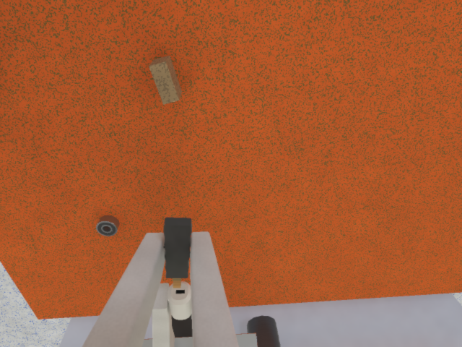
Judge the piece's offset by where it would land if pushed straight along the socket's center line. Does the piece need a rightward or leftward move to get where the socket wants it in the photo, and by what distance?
Rightward, 1.5 mm
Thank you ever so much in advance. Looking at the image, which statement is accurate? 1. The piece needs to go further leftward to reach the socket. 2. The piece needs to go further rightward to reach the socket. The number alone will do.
2
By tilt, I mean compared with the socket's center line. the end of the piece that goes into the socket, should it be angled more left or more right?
right
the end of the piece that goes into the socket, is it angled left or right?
left
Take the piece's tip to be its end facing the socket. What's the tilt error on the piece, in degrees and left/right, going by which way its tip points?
4° left
